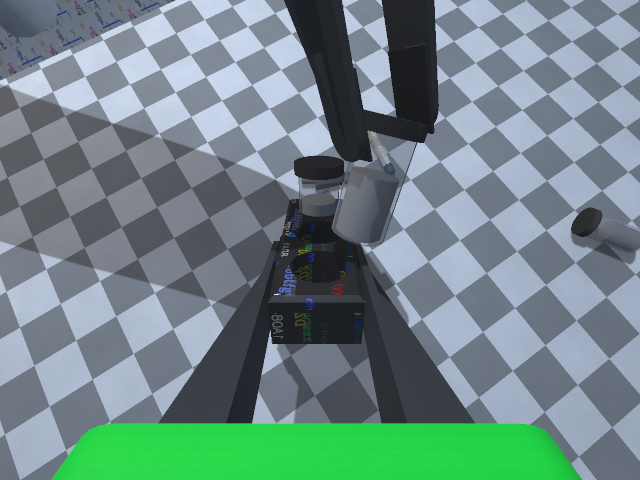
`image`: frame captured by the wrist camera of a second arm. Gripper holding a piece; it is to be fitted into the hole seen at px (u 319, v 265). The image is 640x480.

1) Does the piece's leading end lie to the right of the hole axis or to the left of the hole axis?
Right
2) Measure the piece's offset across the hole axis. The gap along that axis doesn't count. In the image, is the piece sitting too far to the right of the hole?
Yes
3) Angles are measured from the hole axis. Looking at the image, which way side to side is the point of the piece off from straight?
Left
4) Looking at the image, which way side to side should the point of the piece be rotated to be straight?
Right
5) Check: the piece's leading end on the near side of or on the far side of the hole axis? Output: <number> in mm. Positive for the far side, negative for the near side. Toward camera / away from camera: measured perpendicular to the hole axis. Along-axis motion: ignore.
11.5
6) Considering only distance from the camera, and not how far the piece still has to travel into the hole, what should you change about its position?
Move it closer to the camera
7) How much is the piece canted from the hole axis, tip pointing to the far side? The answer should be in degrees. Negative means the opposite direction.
-5
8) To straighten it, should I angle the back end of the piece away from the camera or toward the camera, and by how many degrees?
Toward the camera, 5 degrees
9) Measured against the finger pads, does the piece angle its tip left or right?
Left
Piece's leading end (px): (357, 235)
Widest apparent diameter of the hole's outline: 59 px
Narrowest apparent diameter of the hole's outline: 32 px
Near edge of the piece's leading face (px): (358, 245)
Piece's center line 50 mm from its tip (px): (391, 120)
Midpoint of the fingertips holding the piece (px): (386, 144)
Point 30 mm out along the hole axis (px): (320, 201)
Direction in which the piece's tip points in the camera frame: [-0.22, 0.89, 0.40]
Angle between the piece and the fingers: 29 degrees
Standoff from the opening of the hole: 9.7 mm
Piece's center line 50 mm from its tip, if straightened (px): (364, 118)
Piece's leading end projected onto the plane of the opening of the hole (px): (355, 253)
